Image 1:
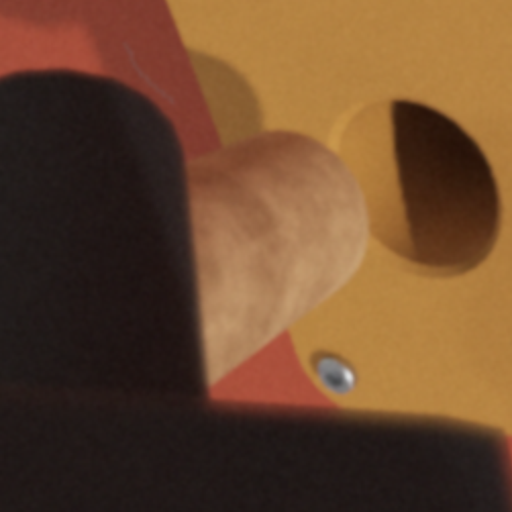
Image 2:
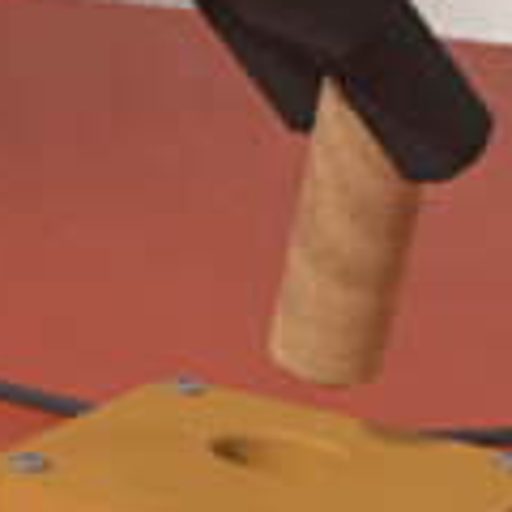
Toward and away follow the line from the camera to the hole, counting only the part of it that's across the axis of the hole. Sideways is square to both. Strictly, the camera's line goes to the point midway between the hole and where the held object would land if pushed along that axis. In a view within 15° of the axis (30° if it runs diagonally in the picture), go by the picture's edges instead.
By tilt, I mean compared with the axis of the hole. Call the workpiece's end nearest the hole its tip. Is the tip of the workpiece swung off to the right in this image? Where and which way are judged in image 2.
No.
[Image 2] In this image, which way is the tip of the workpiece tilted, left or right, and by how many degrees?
Left, 6 degrees
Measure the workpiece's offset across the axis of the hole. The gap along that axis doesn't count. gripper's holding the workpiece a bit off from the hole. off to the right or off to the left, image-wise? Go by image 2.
to the right
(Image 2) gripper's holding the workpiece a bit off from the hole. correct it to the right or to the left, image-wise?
to the left
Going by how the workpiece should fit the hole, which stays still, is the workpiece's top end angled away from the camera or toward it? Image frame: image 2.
The top end is angled 15 degrees toward the camera.
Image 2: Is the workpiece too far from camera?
Yes
